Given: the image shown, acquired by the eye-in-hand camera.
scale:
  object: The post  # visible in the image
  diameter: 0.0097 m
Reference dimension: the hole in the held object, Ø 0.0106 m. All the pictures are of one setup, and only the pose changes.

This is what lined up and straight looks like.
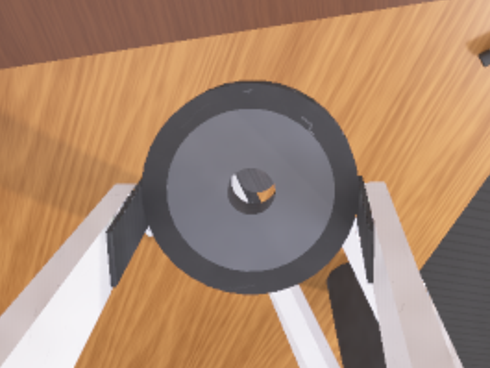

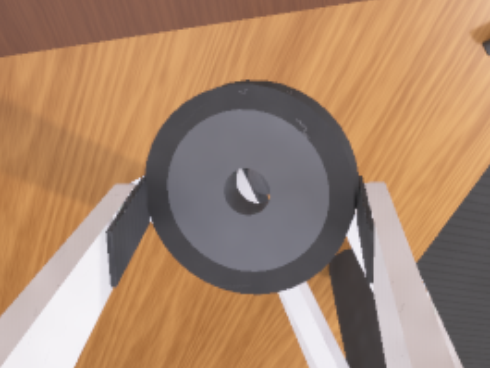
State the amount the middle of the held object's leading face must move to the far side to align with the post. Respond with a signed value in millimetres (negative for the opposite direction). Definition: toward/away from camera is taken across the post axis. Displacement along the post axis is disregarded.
0.3
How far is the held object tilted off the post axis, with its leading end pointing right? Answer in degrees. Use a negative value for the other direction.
11
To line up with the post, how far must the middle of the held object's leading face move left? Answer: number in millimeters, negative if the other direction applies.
-1.9
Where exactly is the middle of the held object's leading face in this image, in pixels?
[258, 181]
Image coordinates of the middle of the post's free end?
[267, 175]
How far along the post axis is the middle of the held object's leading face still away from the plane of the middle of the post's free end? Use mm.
7.7 mm

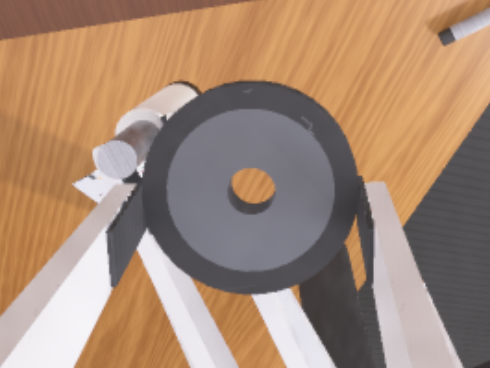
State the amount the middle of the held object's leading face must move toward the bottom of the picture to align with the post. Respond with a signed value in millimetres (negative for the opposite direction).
-3.2
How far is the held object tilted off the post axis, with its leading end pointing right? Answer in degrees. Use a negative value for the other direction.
0
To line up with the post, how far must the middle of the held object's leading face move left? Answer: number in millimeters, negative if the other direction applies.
34.0
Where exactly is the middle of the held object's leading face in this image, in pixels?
[254, 181]
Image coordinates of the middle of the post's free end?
[117, 160]
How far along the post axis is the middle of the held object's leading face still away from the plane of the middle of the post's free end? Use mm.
9.2 mm

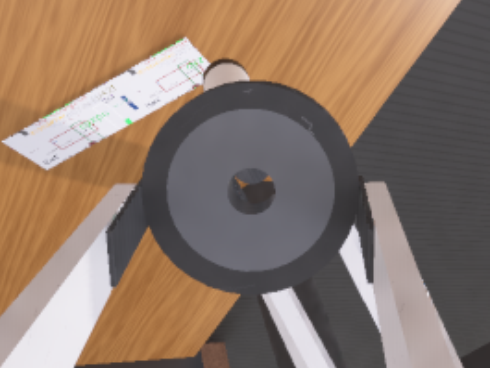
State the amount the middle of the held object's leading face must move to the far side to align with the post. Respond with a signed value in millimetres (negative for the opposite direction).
-1.6
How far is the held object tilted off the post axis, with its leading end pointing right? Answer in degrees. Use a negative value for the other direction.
8
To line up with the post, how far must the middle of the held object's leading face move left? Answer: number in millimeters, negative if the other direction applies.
-0.7
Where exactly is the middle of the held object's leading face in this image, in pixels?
[254, 181]
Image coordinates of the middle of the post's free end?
[252, 165]
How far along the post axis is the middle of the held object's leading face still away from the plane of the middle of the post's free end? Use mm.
6.1 mm

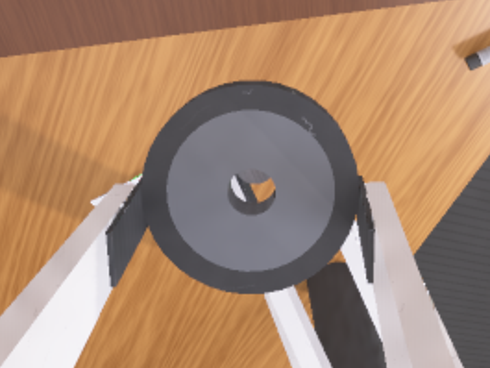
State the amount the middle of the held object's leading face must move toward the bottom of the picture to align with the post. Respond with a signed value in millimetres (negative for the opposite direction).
-2.4
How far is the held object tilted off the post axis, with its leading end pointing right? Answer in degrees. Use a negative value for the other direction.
0
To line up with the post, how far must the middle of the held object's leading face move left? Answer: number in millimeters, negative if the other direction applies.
-0.1
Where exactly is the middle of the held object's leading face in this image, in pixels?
[253, 180]
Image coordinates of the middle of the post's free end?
[255, 164]
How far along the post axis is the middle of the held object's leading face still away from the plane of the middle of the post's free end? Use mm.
Hard to tell from nearly end-on: roughly 0 to 9 mm. A look from the side would help.

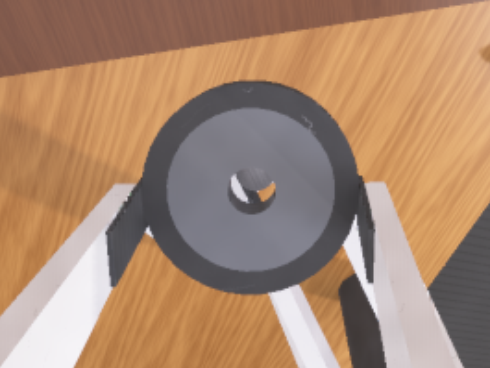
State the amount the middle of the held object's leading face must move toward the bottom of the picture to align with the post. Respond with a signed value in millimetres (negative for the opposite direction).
-1.5
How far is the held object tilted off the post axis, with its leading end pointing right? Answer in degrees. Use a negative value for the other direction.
-3
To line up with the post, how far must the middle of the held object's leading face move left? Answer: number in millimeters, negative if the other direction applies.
0.0
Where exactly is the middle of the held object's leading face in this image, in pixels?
[253, 181]
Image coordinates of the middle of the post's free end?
[255, 171]
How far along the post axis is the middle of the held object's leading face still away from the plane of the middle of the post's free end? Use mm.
Hard to tell from nearly end-on: roughly 0 to 7 mm. A look from the side would help.

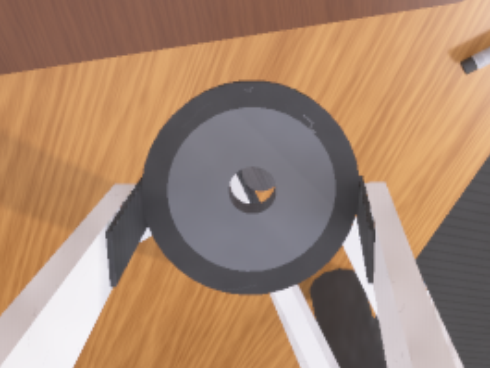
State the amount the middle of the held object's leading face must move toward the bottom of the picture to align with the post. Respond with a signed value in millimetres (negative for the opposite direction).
-0.1
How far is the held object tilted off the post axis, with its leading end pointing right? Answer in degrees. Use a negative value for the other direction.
-2
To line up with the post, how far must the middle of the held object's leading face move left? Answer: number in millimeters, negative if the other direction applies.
-1.7
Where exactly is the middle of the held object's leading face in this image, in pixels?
[252, 181]
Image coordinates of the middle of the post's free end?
[261, 172]
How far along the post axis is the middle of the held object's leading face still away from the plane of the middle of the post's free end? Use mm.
Hard to tell from nearly end-on: roughly 0 to 12 mm. A look from the side would help.

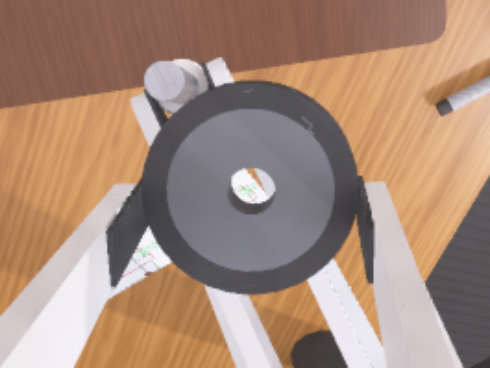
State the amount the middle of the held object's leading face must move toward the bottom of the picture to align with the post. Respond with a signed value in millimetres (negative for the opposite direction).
-24.1
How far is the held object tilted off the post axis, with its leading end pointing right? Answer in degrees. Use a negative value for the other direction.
2
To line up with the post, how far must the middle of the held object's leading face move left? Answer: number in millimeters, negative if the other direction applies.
22.3
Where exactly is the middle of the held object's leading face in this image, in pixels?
[254, 181]
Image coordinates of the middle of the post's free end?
[164, 80]
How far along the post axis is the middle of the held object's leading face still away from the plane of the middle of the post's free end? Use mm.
Hard to tell from nearly end-on: roughly 0 to 10 mm. A look from the side would help.
